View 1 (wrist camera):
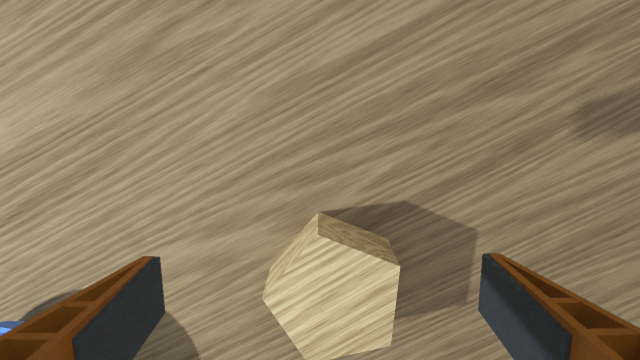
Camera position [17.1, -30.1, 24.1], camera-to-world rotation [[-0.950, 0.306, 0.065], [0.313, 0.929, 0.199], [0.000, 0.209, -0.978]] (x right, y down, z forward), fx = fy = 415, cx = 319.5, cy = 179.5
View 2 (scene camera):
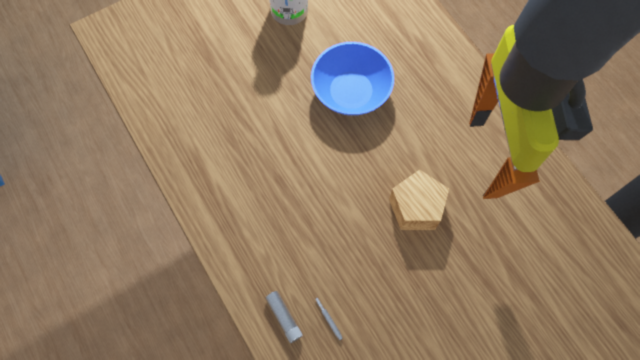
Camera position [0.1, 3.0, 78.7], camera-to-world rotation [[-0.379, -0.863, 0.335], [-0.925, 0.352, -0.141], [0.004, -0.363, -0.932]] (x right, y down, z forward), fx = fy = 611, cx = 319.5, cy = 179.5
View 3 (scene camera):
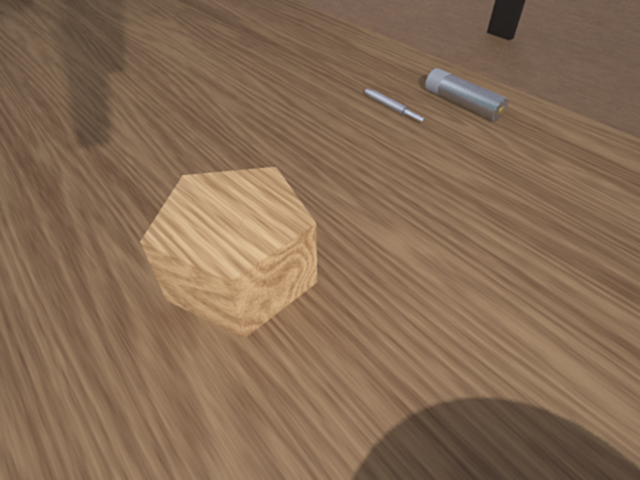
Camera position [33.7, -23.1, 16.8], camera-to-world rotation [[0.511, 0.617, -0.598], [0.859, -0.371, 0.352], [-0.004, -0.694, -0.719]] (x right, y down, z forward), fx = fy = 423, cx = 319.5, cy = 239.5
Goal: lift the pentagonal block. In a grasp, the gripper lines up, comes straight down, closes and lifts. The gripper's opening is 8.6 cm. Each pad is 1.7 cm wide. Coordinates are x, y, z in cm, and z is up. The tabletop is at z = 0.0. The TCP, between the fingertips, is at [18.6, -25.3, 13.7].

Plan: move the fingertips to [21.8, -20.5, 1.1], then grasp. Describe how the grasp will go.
A finger hits the pentagonal block on the way in.

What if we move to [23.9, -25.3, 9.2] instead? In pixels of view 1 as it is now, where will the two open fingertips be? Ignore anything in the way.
[81, 270] and [303, 268]
